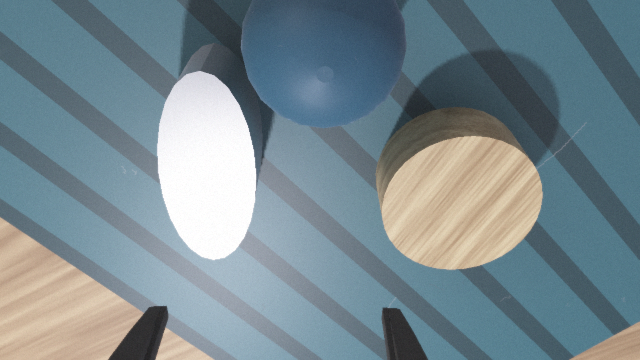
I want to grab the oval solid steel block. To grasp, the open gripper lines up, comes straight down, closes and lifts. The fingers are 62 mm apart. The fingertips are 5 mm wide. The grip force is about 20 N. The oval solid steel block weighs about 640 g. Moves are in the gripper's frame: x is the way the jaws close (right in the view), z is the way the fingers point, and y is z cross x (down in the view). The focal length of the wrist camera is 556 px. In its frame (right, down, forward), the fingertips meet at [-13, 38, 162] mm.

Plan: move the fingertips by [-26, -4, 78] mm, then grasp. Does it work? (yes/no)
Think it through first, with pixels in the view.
Open fingertips: [145, 165] and [298, 167]
Their height above the table: 24 mm
Way in: clear.
The fingers overlap it by 9 mm from their tips.
Width at the pads: 37 mm
Once gripped, the pads press on it head-on.
Weight: about 640 g
Center of mass: [213, 154], 1 mm horizontally from the middle of where it's gripped
The pads can hold that.
Answer: yes

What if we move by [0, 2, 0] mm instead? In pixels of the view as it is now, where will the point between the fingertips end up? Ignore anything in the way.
[275, 316]
